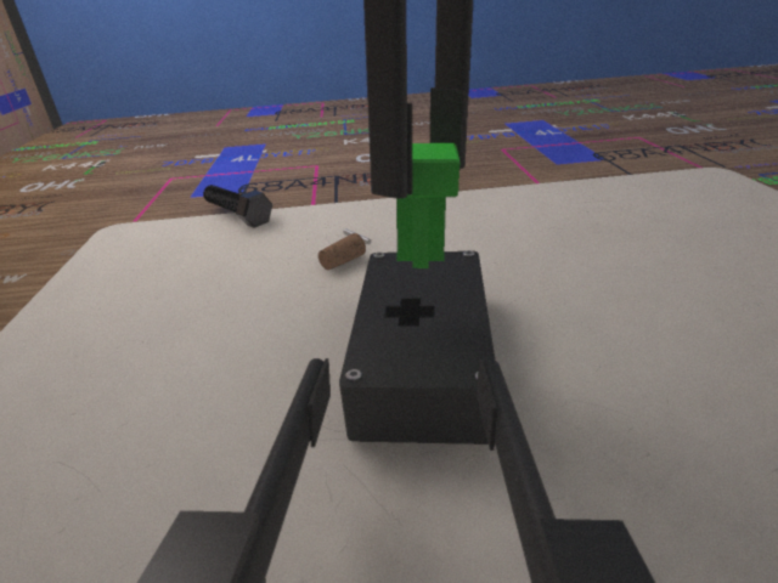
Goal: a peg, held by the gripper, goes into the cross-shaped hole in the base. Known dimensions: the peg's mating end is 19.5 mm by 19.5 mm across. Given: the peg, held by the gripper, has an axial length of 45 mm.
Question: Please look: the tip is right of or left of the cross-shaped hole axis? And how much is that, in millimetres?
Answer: 5.6 mm right
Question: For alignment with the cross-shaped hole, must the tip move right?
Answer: No
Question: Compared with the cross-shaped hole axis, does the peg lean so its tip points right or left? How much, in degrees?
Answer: 2.1 degrees left
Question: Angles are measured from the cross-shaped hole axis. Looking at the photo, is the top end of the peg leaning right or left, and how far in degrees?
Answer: Right, 2.1°
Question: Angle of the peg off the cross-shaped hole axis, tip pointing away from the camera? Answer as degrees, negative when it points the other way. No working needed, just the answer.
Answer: -2.6
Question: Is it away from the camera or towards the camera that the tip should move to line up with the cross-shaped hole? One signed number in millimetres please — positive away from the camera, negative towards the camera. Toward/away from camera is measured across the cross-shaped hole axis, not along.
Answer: 1.4
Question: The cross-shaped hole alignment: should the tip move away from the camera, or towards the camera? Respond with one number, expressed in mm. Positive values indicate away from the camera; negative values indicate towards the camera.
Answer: 1.4
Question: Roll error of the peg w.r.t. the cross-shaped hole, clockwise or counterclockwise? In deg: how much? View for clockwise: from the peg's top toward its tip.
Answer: 1.1 degrees counterclockwise
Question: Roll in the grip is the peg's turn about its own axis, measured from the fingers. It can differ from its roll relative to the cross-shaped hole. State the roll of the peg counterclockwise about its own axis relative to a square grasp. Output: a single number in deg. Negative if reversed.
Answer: 30.6
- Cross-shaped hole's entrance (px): (409,311)
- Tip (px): (420,257)
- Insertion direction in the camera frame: [0.06, 0.85, 0.52]
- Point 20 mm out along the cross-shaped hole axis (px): (408,272)
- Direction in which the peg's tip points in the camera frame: [0.02, 0.88, 0.48]
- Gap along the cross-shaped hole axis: 27.8 mm
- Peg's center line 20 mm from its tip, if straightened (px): (419,213)
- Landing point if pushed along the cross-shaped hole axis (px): (422,312)
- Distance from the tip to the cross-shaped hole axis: 5.8 mm
